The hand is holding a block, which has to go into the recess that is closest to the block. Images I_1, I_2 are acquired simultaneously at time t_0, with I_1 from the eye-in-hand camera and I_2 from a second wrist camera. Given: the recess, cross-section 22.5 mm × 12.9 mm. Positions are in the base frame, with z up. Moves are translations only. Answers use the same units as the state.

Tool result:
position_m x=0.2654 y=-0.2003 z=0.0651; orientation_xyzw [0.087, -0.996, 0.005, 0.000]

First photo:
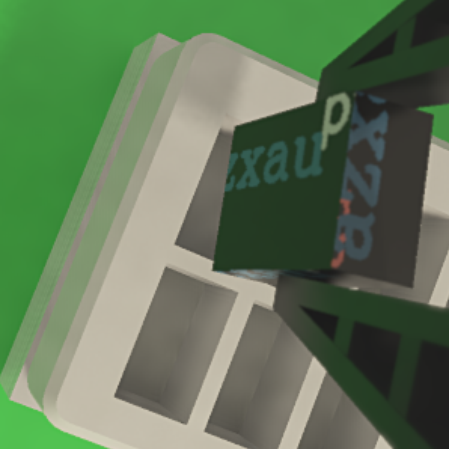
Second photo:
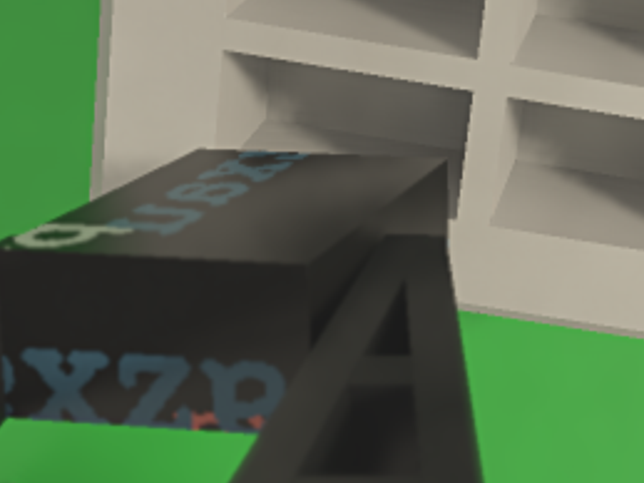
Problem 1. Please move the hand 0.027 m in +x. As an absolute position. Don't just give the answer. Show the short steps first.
Now at x=0.2654 y=-0.2003 z=0.0651
Move by x=0.0270 y=0.0000 z=0.0000
x: 0.2654 + 0.0270 = 0.2924
y: -0.2003 + 0.0000 = -0.2003
z: 0.0651 + 0.0000 = 0.0651
So: x=0.2924 y=-0.2003 z=0.0651
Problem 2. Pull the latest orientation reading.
[0.087, -0.996, 0.005, 0.000]
